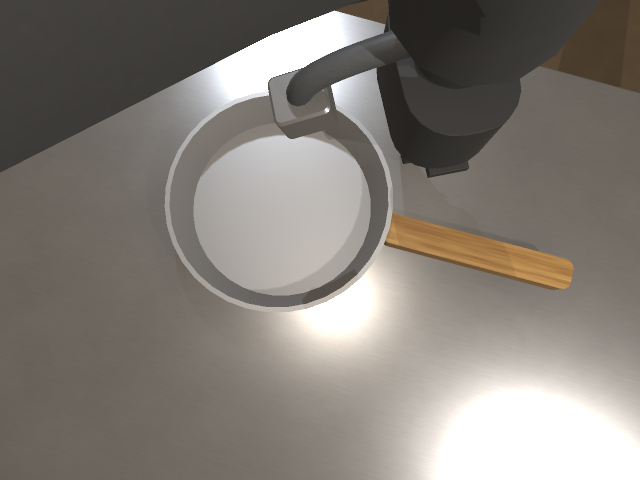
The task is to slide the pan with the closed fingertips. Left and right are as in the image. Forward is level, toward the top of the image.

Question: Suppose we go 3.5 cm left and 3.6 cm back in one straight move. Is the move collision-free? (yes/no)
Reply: no
